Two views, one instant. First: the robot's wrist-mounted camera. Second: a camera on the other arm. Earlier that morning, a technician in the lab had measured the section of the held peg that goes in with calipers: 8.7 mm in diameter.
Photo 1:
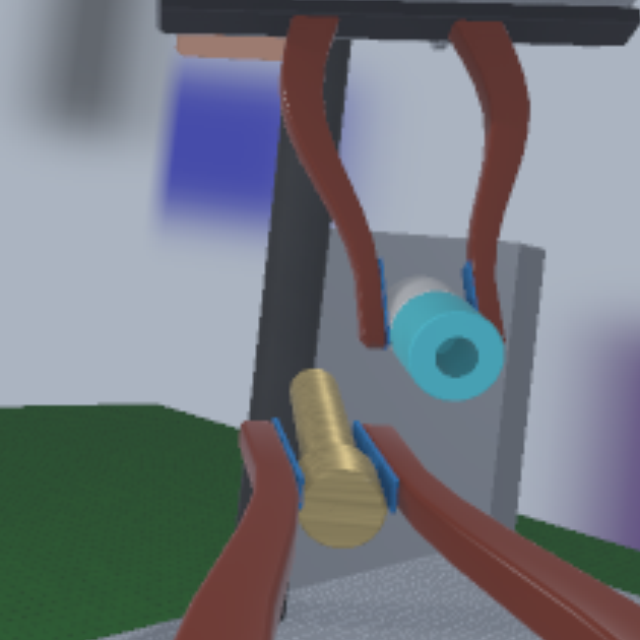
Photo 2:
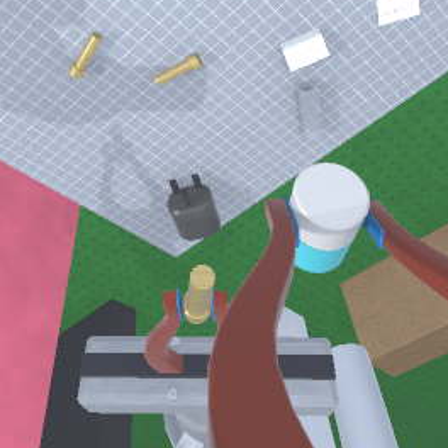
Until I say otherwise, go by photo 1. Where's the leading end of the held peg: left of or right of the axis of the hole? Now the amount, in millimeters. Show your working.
Tip at (314, 391), hole at (456, 357)
Gap along the axis ≈ 27.4 mm
Pushed straight in, it lands at (293, 342)
Its miss has a component of 164.0 px left
Scale that way ≈ 4.78 px/mm
Offset = 164.0 / 4.78 = 34.3 mm
Answer: Left, 34.3 mm
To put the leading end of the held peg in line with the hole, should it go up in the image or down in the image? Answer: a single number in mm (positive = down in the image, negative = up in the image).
2.7
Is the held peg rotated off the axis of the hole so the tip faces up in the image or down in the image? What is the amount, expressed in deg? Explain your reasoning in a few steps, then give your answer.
Tip at (314, 391)
30 mm back along its center line: (333, 474)
If it were straight, that would be at (346, 467)
The difference has a component of 7.9 px down in the image
At about 6.22 px/mm, that's 7.9 / 6.22 = 1.3 mm
Its rear end leans asin(1.3 / 30) = 2° that way, so its tip points up in the image
Answer: Up, 2°
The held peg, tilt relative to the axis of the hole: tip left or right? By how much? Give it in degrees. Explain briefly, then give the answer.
Tip at (314, 391)
30 mm back along its center line: (333, 474)
If it were straight, that would be at (346, 467)
The difference has a component of 12.8 px left
At about 6.76 px/mm, that's 12.8 / 6.76 = 1.9 mm
Its rear end leans asin(1.9 / 30) = 4° that way, so its tip points right
Answer: Right, 4°
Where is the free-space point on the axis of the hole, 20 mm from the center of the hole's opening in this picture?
(490, 393)
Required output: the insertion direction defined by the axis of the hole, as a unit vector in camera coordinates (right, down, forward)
[0.05, -0.18, 0.98]
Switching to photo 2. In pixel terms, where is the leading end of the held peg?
(202, 277)
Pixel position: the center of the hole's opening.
(313, 241)
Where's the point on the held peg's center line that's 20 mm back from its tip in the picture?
(199, 294)
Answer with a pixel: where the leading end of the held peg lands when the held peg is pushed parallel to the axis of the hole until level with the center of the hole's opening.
(202, 244)
